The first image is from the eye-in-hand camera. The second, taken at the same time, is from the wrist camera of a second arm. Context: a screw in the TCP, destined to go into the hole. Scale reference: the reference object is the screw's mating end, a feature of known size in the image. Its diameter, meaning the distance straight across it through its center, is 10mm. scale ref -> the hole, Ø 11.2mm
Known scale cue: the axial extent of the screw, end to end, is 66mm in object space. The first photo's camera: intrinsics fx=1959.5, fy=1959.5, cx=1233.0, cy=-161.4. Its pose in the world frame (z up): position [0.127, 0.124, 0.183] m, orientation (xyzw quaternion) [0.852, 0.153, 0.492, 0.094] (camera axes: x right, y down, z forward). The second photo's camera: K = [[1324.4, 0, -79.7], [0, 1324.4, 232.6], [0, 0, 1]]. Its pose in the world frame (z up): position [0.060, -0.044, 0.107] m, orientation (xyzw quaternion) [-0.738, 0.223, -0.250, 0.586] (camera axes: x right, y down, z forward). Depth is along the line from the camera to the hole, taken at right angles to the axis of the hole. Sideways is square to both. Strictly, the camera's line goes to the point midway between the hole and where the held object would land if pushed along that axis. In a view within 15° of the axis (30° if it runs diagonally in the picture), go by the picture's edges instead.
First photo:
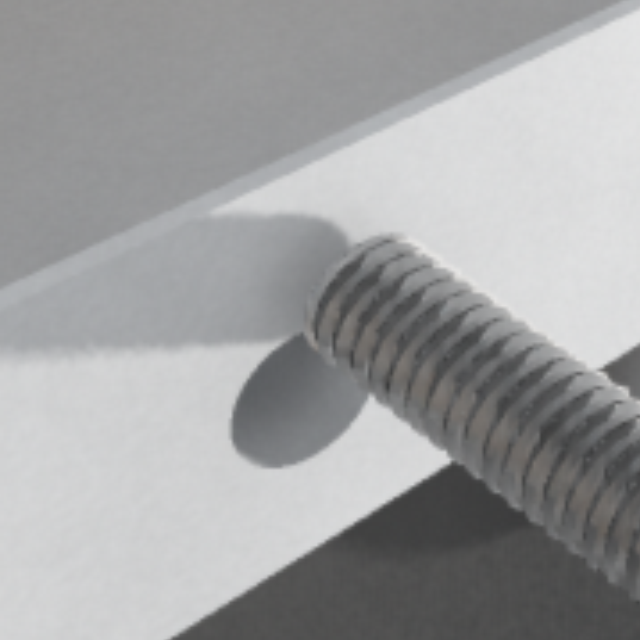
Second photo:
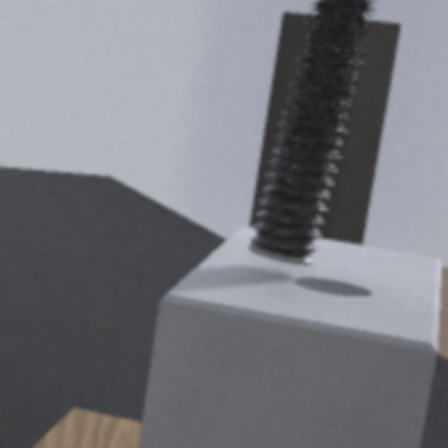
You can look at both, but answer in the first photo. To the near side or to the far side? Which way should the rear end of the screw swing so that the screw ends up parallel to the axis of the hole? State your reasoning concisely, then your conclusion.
Tip at (362, 292)
20 mm back along its center line: (549, 432)
If it were straight, that would be at (539, 420)
The difference has a component of 16.1 px to the far side
At about 9.43 px/mm, that's 16.1 / 9.43 = 1.7 mm
Its rear end leans asin(1.7 / 20) = 5° that way, so its tip points to the near side
Answer: near side

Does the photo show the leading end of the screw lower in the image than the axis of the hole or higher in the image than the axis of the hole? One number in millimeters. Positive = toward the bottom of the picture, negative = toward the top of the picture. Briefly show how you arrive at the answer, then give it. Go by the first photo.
Tip at (362, 292), hole at (305, 396)
Gap along the axis ≈ 2.3 mm
Pushed straight in, it lands at (343, 278)
Its miss has a component of 116.4 px toward the top of the picture
Scale that way ≈ 15.45 px/mm
Offset = 116.4 / 15.45 = 7.5 mm
Answer: -7.5
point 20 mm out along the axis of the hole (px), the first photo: (476, 530)
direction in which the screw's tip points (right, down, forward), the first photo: [-0.82, -0.37, 0.43]
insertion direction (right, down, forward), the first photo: [-0.81, -0.31, 0.50]
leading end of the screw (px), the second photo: (280, 256)
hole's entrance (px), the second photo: (332, 286)
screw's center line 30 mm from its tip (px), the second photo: (330, 56)
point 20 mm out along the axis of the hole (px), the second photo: (355, 149)
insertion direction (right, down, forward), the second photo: [-0.11, 0.98, 0.19]
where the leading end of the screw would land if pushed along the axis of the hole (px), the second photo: (277, 272)

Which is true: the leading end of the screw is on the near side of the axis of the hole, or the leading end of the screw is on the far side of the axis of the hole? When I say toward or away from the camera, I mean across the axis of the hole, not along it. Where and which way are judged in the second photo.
far side
